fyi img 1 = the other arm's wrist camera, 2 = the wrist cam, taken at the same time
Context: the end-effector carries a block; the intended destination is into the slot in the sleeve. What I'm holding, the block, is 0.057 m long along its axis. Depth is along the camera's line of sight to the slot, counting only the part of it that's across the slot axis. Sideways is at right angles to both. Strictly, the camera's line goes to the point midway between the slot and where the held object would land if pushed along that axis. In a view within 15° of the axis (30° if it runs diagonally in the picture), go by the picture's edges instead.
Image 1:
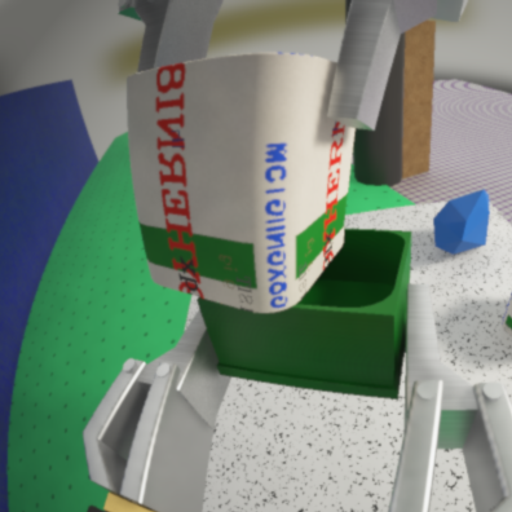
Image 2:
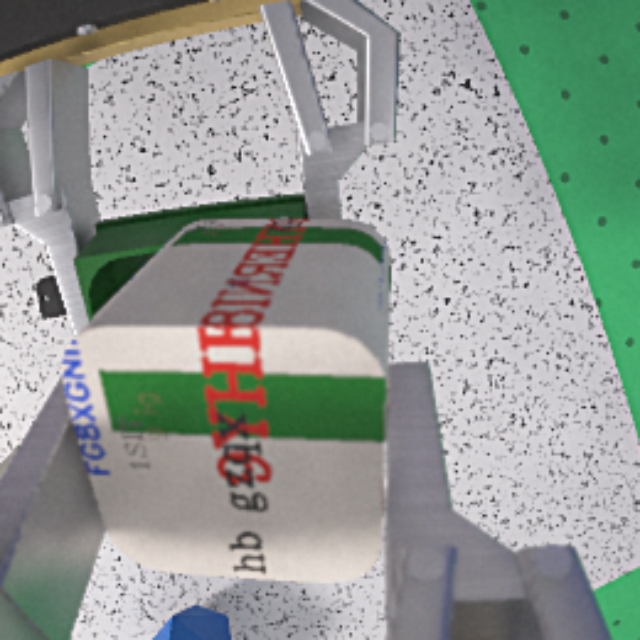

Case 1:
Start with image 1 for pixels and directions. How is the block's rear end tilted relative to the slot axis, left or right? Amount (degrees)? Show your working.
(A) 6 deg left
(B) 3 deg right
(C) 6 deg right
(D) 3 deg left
Leading end at [249, 253]
50 mm back along its center line: [248, 90]
If it were straight, that would be at [229, 93]
The difference has a component of 19.9 px right
At about 3.62 px/mm, that's 19.9 / 3.62 = 5.5 mm
Its rear end leans asin(5.5 / 50) = 6° that way, so its leading end points left
=> C
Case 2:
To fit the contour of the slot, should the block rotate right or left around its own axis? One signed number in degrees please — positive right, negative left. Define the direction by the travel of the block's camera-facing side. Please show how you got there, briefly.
Across its leading end, its midline runs from [190, 241] to [324, 269]
Matched to the slot, that would run from [187, 244] to [326, 266]
So it's rolled about 4° left
=> +4
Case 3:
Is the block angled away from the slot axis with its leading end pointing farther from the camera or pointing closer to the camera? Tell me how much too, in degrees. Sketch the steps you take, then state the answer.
If it were straight, the block would be seen about 68° from end-on
It's seen about 63° from end-on
Its rear end leans 68 - 63 = 5° closer to the camera, so its leading end points farther from the camera
=> farther, 5 deg
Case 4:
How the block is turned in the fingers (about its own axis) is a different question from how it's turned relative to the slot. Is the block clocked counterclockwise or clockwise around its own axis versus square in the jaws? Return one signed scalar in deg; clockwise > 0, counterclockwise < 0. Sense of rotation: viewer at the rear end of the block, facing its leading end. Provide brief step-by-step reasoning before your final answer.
Across its leading end, its midline runs from [190, 241] to [324, 269]
Square in the fingers, that would run from [187, 244] to [326, 266]
So it's rolled about 4° clockwise
=> +4
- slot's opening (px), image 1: [317, 258]
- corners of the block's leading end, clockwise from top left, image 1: [139, 279], [231, 215], [350, 235], [285, 321]
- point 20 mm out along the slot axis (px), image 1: [311, 197]
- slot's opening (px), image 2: [203, 348]
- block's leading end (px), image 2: [280, 323]
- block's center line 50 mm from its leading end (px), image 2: [234, 445]
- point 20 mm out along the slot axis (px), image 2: [192, 390]
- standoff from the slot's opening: 4.1 mm
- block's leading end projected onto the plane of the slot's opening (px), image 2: [281, 316]
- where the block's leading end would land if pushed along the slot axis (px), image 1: [251, 265]
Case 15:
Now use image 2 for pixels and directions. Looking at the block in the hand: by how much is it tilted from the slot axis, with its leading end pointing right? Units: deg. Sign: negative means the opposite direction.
+8
